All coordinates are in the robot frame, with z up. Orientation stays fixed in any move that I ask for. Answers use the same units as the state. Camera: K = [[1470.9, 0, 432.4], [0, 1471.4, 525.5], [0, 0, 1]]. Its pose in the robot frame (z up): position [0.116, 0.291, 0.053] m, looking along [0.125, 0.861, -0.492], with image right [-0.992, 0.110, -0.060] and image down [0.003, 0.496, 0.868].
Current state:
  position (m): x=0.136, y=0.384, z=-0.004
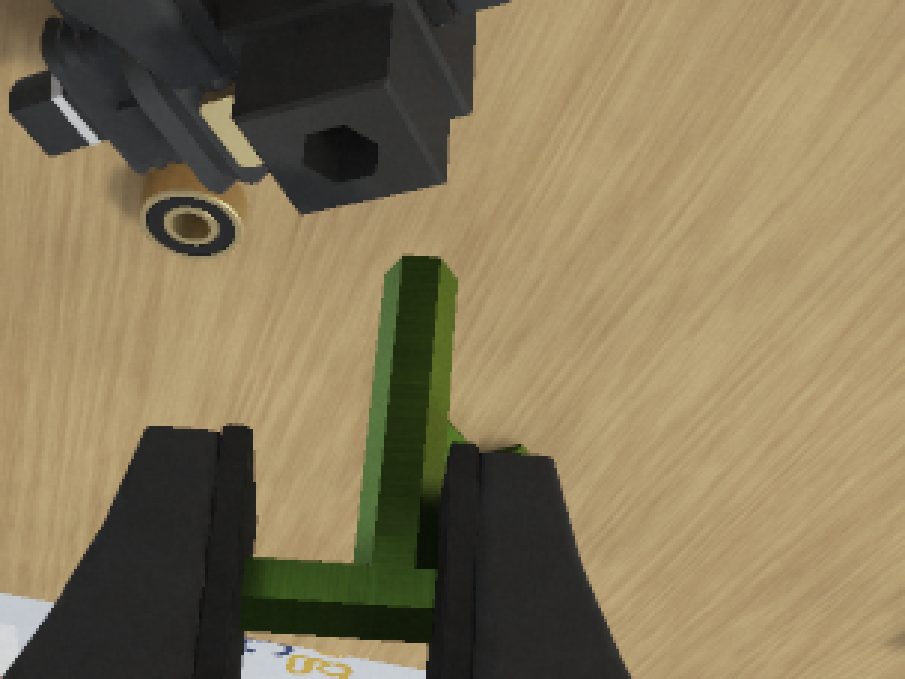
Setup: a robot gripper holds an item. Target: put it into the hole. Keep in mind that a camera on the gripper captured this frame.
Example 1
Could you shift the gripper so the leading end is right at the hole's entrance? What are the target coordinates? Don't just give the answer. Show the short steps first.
Now at x=0.136, y=0.384, z=-0.004
Move by x=0.006, y=-0.007, z=-0.007
x: 0.136 + 0.006 = 0.142
y: 0.384 - 0.007 = 0.377
z: -0.004 - 0.007 = -0.011
Answer: x=0.142, y=0.377, z=-0.011
